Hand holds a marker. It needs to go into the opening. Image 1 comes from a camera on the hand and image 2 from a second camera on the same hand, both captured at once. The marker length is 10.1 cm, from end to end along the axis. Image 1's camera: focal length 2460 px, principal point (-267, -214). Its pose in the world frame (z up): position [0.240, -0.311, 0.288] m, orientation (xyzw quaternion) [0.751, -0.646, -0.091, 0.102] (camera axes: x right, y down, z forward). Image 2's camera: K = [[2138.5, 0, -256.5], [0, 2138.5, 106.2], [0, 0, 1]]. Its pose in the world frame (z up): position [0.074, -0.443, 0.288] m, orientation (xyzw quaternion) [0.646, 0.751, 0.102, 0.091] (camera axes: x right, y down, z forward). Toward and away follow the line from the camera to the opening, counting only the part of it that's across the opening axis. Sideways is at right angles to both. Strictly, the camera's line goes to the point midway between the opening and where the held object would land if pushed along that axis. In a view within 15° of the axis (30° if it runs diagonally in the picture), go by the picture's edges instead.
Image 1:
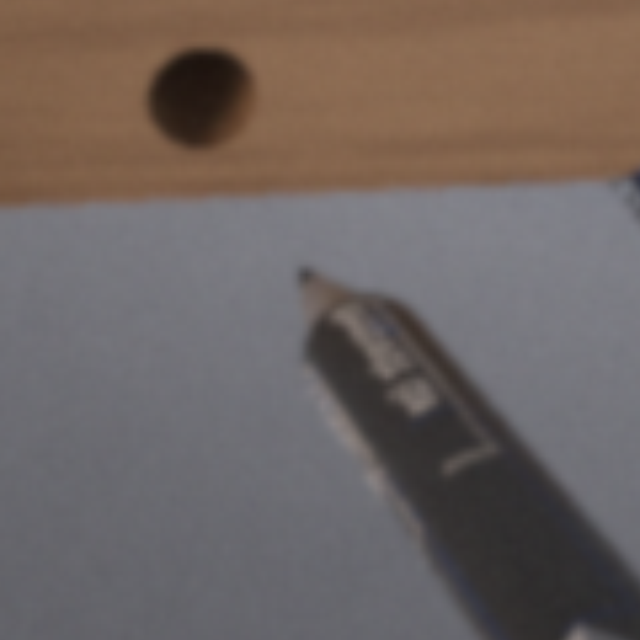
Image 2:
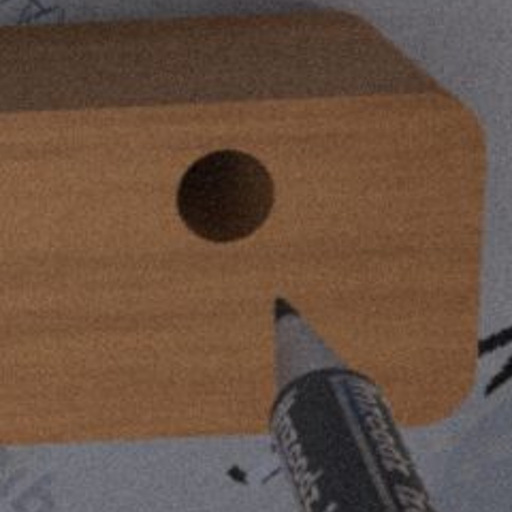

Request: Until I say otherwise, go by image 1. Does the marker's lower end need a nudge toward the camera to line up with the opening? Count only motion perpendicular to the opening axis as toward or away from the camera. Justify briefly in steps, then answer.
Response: Image 1: leading end at (303, 273), opening at (202, 98)
Image 2: leading end at (279, 301), opening at (225, 196)
Let g be the gap along the axis, d the offset away from image 1's camera, and s the offset to the right in image 1
s ≈ 1.8 mm
In image 1 it looks 18.2 mm out along the axis: 0.42 g + 0.91 d - 0.01 s = 18.2
In image 2 it looks 12.0 mm out along the axis: 0.37 g - 0.92 d - 0.15 s = 12.0
Solving: g = 38.6 mm, d = 2.2 mm
=> yes

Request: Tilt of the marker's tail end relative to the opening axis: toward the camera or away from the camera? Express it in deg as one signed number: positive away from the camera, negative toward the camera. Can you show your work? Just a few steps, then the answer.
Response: If it were straight, the marker would be seen about 30° from end-on
It's seen about 23° from end-on
Its tail end leans 30 - 23 = 7° toward the camera, so its leading end points away from the camera
=> -7

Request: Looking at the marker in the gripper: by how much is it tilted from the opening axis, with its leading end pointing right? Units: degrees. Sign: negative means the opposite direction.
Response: -5
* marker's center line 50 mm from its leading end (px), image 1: (472, 495)
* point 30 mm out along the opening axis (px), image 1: (258, 222)
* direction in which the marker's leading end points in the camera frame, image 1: [-0.01, -0.12, 0.99]
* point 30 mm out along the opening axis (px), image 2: (284, 284)
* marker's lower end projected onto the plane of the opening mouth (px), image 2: (204, 187)
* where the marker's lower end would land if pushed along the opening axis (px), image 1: (225, 108)
